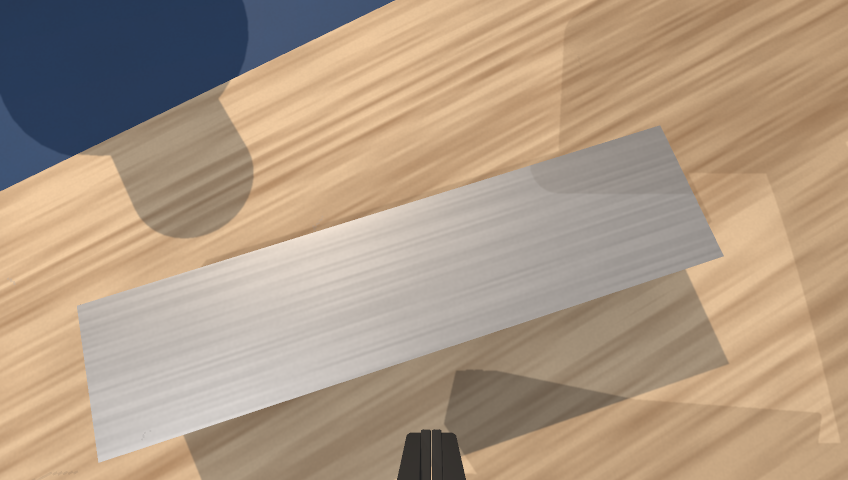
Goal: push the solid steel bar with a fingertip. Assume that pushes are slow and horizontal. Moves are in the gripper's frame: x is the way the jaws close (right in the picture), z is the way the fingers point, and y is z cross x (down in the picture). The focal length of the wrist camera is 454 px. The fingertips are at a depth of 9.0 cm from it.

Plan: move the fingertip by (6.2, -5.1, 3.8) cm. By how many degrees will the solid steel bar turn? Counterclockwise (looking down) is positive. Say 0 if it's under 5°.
15

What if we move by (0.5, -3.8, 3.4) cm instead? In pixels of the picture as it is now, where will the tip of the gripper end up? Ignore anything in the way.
(451, 211)
